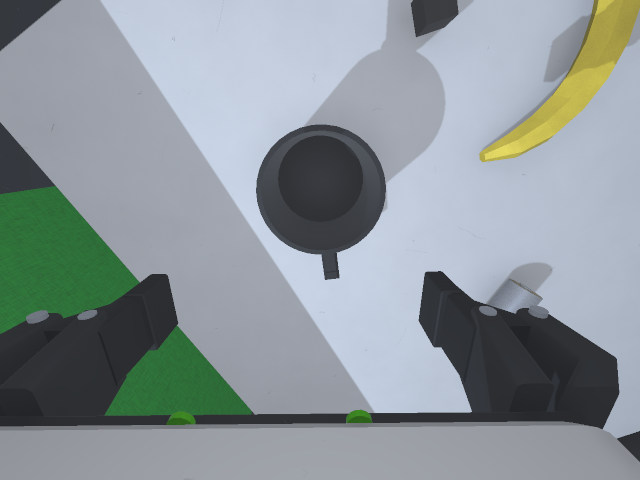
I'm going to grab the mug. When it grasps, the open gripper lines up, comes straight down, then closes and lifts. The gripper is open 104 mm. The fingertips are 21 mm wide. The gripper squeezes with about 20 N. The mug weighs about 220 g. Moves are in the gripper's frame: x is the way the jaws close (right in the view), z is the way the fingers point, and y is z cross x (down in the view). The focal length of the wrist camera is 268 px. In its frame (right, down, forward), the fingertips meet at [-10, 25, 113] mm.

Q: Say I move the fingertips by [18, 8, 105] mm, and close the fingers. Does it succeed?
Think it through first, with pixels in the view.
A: Open fingertips: [265, 236] and [395, 235]
Their height above the table: 55 mm
Way in: clear.
The fingers overlap it by 25 mm from their tips.
Width at the pads: 56 mm
Once gripped, the pads press on it head-on.
Weight: about 220 g
Center of mass: [321, 191], 31 mm horizontally from the middle of where it's gripped
The pads can hold that.
Answer: Yes

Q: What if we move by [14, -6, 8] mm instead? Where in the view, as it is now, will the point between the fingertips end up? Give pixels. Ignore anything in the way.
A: [329, 276]

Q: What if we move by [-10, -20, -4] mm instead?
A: [269, 257]
